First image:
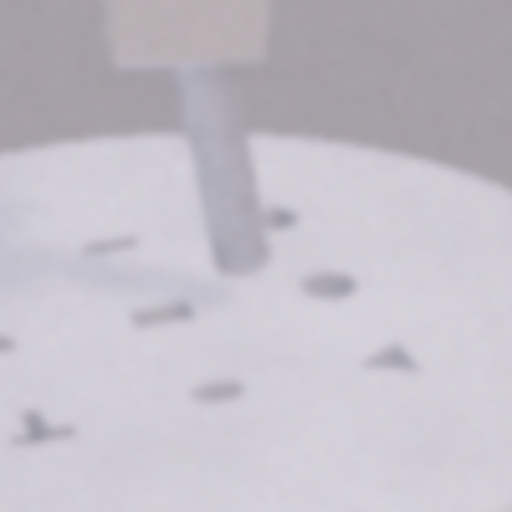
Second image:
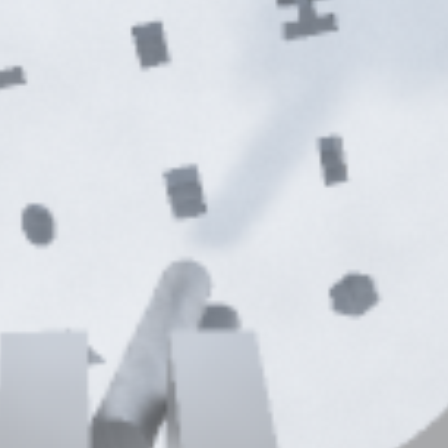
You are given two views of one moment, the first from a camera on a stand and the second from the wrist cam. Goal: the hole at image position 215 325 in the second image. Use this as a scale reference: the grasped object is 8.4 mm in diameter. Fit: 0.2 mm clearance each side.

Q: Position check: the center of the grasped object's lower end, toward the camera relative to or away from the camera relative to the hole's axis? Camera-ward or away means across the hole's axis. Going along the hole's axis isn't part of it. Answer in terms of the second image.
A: Toward
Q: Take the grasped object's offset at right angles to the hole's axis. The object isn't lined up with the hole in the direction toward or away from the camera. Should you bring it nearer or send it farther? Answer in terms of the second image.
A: Farther
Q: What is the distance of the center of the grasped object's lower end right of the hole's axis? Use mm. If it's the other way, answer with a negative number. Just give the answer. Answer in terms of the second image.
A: -4
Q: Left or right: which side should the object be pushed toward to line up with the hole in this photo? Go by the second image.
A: right
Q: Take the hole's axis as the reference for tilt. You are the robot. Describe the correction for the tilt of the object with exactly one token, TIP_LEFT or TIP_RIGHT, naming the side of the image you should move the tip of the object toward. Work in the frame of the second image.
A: TIP_LEFT
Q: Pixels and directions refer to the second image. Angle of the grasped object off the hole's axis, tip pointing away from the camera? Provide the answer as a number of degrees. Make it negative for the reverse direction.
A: 12
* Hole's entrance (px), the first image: (328, 285)
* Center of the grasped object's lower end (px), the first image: (242, 257)
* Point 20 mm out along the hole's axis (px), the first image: (328, 163)
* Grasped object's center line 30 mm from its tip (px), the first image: (209, 95)
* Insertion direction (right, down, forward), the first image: [0.01, 0.87, 0.48]
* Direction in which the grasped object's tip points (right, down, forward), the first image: [0.14, 0.72, 0.68]
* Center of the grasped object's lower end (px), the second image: (186, 284)
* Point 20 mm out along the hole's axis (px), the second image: (226, 394)
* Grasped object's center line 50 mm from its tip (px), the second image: (126, 424)
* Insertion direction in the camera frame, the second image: [0.00, -0.49, 0.87]
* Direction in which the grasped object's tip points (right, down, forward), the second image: [0.23, -0.32, 0.92]
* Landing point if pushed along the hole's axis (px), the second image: (182, 257)
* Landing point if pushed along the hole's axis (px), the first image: (242, 310)
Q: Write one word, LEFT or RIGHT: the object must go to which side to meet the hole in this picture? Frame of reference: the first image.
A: RIGHT
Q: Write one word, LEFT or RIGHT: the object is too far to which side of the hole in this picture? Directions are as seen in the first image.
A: LEFT
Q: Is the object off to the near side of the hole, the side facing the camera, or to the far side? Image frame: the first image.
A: near
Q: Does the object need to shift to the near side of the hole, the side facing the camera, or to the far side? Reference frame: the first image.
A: far
